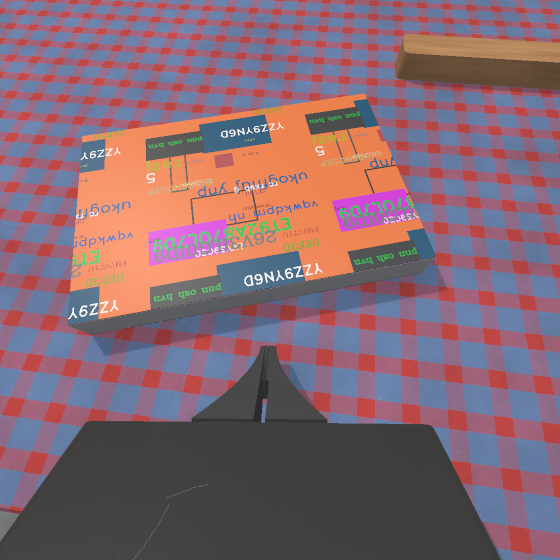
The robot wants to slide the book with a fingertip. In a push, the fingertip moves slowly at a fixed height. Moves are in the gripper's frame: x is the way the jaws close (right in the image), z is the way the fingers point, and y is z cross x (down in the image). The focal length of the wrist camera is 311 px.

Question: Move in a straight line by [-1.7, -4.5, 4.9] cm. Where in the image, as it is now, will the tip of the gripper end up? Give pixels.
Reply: [245, 250]

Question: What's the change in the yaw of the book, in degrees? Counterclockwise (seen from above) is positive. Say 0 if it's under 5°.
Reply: 0

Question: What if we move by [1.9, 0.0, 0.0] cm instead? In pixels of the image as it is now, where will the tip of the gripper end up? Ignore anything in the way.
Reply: [302, 354]

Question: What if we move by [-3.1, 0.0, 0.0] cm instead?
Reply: [214, 354]

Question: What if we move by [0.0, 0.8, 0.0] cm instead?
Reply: [269, 365]

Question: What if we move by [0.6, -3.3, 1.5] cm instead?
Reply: [280, 291]

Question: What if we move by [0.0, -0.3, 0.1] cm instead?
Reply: [268, 349]
